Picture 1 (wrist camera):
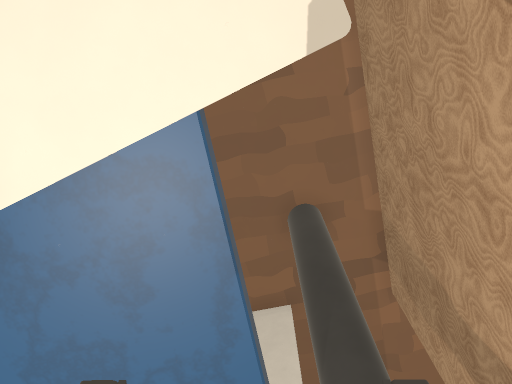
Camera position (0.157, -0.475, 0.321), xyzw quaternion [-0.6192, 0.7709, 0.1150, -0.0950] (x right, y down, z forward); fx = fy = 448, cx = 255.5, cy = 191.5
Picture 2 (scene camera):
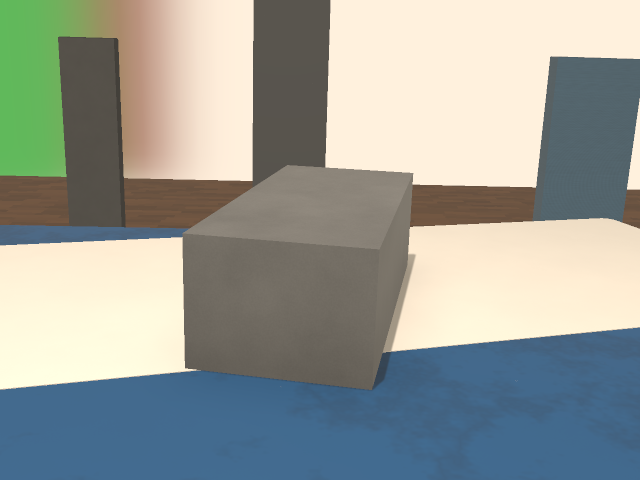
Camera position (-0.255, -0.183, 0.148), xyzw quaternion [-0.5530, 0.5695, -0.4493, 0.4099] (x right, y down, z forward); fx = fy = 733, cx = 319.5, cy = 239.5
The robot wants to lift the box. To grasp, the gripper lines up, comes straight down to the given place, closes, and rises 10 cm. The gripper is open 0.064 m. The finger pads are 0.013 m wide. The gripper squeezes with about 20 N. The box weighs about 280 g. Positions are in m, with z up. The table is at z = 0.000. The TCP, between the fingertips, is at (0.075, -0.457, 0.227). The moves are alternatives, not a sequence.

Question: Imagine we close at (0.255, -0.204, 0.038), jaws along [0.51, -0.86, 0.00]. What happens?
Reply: It slips out as the fingers close.

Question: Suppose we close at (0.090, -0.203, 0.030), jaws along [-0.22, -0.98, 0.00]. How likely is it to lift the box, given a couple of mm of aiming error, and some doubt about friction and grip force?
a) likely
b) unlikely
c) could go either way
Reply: b

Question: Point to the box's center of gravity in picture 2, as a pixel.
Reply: (320, 252)
